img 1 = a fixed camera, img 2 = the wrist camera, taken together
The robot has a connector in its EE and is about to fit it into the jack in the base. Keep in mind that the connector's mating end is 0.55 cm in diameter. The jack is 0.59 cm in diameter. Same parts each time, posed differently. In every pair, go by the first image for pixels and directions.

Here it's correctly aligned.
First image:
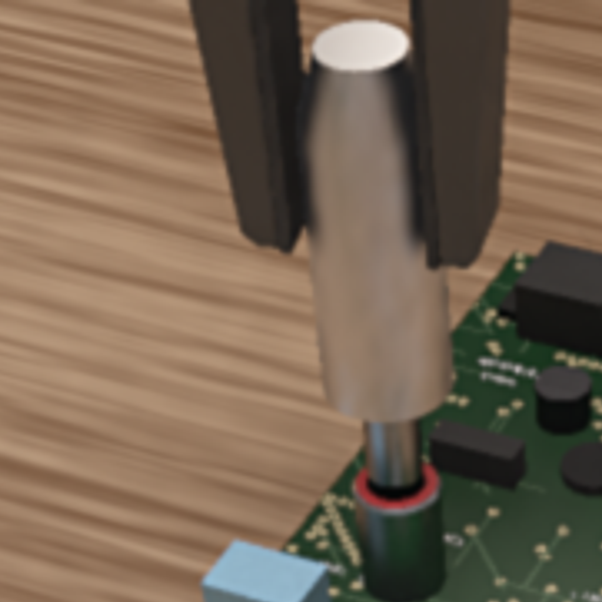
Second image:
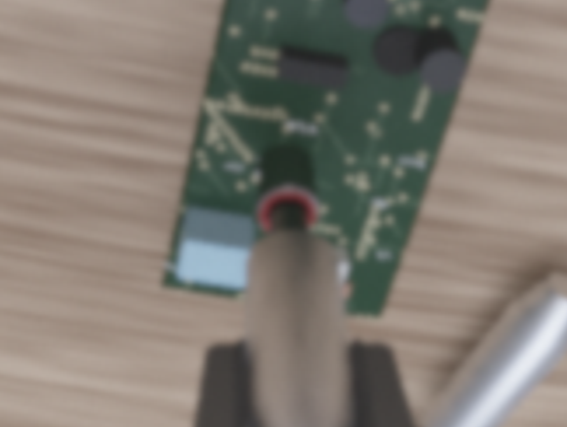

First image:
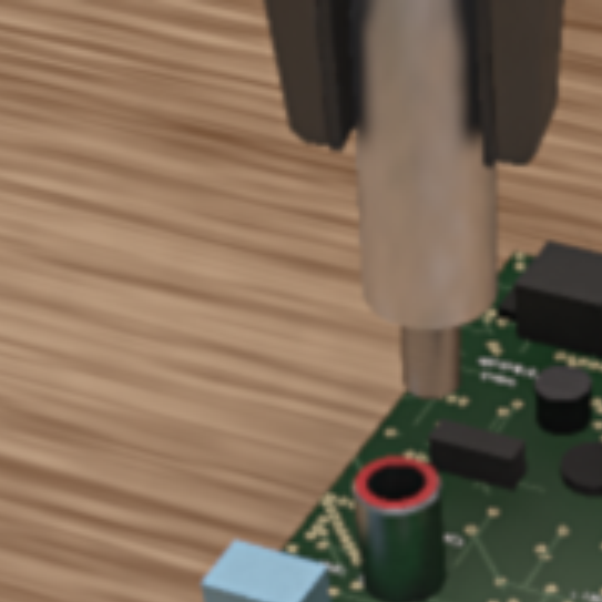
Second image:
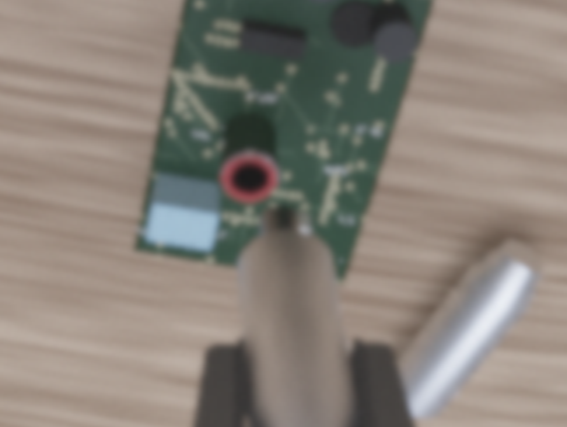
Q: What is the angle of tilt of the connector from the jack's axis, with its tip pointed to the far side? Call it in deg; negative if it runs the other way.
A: 1
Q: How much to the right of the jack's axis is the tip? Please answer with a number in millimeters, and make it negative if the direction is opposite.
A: 4.0
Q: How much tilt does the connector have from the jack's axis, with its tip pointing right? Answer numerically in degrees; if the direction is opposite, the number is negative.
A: -2

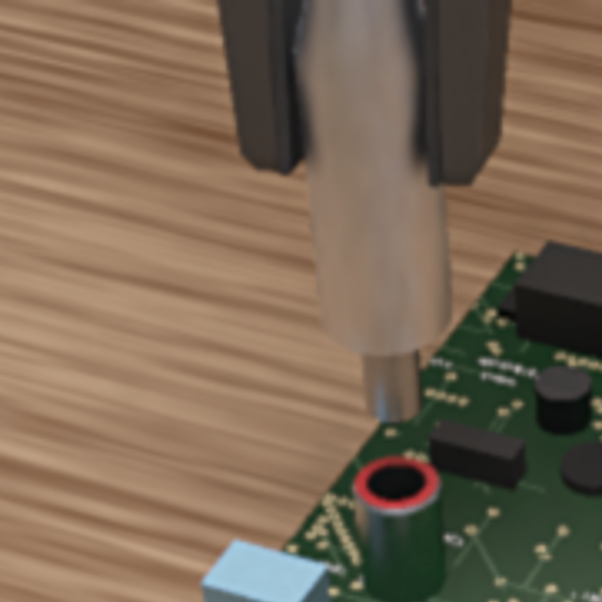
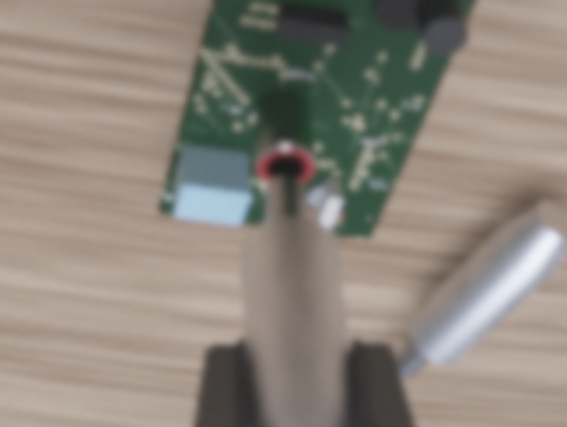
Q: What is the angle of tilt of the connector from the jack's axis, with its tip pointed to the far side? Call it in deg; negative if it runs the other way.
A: 0
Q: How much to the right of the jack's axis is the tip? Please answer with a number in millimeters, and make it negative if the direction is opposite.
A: 0.4
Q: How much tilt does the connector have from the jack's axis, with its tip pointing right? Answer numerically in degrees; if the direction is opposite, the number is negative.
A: 0

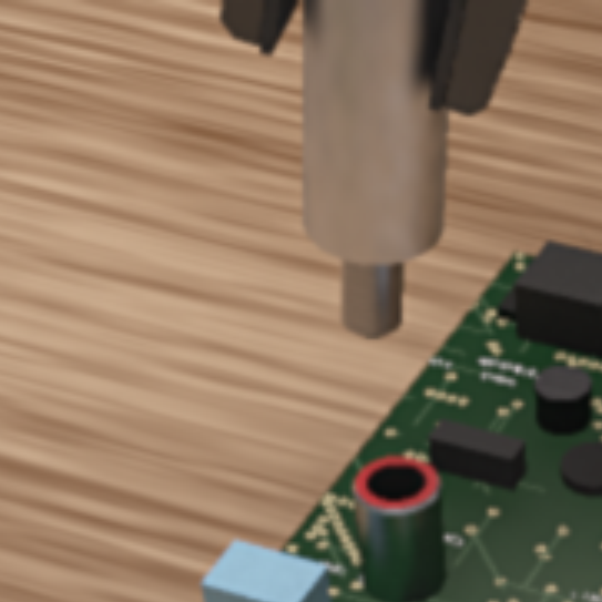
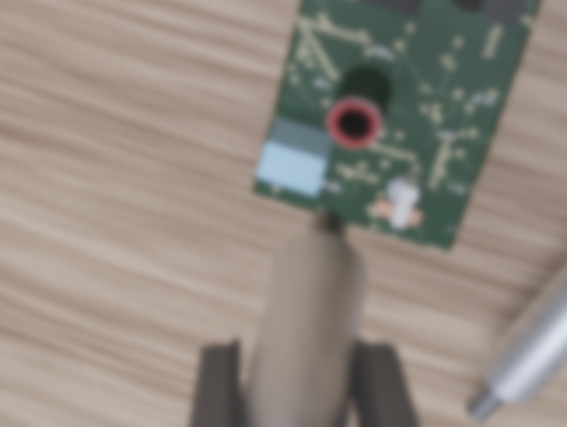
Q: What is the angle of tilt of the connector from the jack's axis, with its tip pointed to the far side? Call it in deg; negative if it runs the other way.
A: 2
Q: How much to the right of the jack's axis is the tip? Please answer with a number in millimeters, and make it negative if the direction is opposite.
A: -1.1
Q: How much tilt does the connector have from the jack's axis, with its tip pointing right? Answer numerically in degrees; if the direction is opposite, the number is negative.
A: -5
